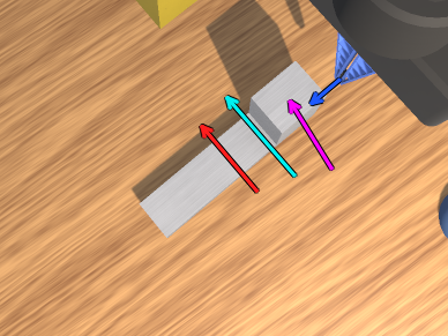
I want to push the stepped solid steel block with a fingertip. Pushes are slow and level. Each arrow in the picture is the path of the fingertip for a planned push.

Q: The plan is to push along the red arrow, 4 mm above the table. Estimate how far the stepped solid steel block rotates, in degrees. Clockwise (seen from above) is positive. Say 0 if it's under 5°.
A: 45
